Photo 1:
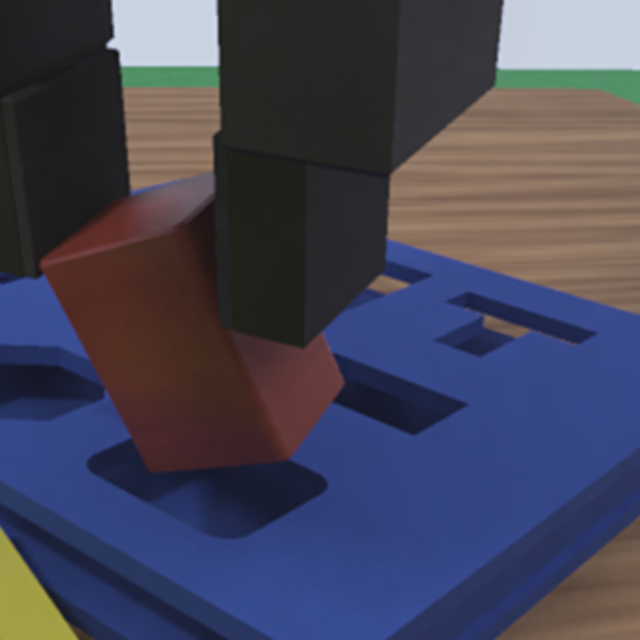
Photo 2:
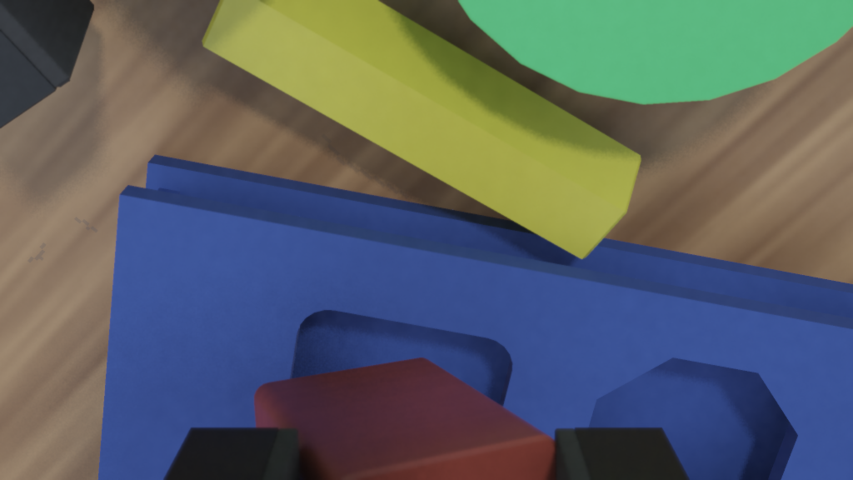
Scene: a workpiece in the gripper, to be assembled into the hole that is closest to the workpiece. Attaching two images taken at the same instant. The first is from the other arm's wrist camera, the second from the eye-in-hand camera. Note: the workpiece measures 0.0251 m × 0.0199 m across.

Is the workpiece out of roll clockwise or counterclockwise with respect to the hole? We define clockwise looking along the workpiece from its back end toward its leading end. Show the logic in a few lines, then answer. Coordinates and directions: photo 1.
Across its leading end, its midline runs from [181, 436] to [318, 420]
Matched to the hole, that would run from [190, 427] to [309, 430]
So it's rolled about 11° counterclockwise
So: Counterclockwise

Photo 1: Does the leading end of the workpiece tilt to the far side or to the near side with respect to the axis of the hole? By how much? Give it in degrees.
0°

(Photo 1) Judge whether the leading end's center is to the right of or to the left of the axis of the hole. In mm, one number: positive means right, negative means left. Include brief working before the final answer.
Leading end at [246, 429], hole at [206, 473]
Gap along the axis ≈ 9.0 mm
Pushed straight in, it lands at [241, 483]
Its miss has a component of 36.1 px right
Scale that way ≈ 6.83 px/mm
Offset = 36.1 / 6.83 = 5.3 mm
So: 5.3

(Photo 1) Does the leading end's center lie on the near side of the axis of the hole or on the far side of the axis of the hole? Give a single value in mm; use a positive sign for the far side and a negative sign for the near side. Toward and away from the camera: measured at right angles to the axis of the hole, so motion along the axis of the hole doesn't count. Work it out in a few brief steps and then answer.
Photo 1: leading end at [246, 429], hole at [206, 473]
Photo 2: leading end at [349, 439], hole at [395, 401]
Let g be the gap along the axis, d the offset away from photo 1's camera, and s the offset to the right in photo 1
s ≈ 5.3 mm
In photo 1 it looks 6.7 mm out along the axis: 0.87 g + 0.49 d - 0.01 s = 6.7
In photo 2 it looks -5.6 mm across the axis (right is positive): 0.56 d - 0.83 s = -5.6
Solving: g = 9.0 mm, d = -2.1 mm
So: -2.1
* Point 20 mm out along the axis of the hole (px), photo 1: [215, 348]
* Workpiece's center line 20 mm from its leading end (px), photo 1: [187, 307]
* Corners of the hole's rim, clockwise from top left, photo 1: [73, 463], [187, 412], [340, 483], [228, 547]
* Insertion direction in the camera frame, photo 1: [-0.05, 0.88, 0.47]
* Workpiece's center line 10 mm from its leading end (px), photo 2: [374, 465]
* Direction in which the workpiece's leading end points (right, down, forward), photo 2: [-0.39, -0.14, 0.91]
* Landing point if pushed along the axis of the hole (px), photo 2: [355, 404]
